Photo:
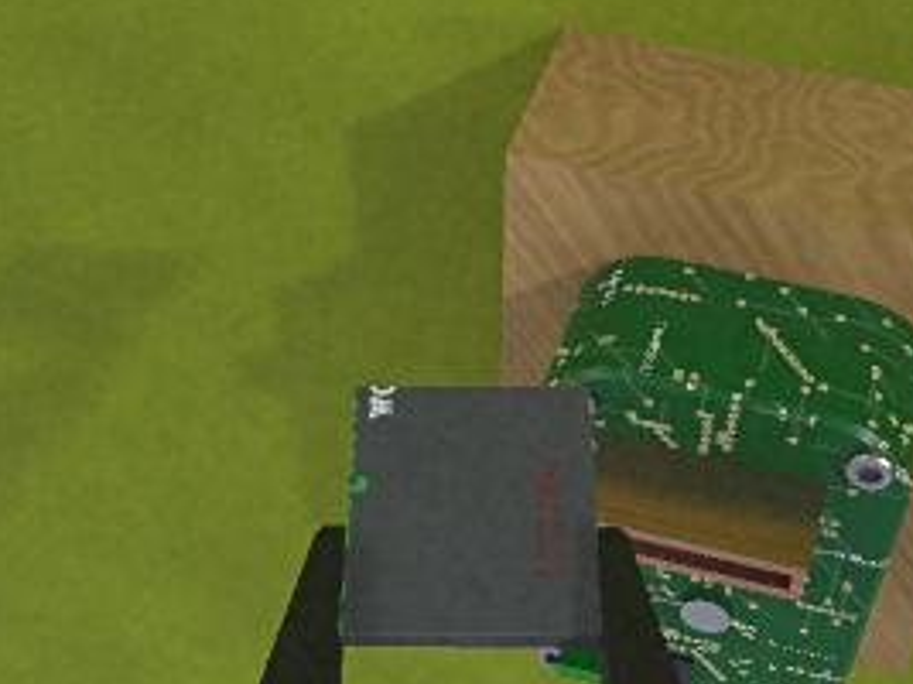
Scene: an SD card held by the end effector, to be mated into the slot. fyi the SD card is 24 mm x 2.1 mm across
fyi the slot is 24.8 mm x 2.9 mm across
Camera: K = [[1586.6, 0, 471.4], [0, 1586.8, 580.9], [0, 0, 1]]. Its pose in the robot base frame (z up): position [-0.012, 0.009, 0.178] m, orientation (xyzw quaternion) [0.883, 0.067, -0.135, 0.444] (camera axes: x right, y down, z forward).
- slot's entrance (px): [686, 558]
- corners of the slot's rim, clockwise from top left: [584, 525], [792, 576], [788, 591], [582, 541]
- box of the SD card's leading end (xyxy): [356, 384, 589, 400]
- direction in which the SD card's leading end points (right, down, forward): [0.00, -0.78, 0.62]
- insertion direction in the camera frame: [0.30, -0.77, 0.57]
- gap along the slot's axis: 0.0068 m
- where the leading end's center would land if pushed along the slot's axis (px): [491, 347]
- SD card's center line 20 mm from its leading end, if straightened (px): [410, 537]

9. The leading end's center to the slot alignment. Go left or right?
right

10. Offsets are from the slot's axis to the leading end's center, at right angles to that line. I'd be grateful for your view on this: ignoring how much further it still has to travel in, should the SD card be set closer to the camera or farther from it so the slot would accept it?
farther

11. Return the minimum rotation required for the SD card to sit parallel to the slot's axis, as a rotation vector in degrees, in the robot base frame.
[2, -17, 0]

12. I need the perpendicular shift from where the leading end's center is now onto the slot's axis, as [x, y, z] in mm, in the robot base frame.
[24.0, -27.3, 0.0]

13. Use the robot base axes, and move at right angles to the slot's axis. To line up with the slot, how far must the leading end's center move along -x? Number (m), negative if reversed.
-0.0240

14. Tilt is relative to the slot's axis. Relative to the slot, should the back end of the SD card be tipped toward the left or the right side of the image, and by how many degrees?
Toward the left side, 16.6 degrees

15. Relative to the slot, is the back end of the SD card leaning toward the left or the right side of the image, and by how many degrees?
Toward the right side, 16.6 degrees

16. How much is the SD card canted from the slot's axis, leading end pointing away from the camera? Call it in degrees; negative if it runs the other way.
4.7

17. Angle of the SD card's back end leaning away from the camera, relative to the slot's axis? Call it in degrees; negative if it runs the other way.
-4.7
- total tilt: 17.2 deg
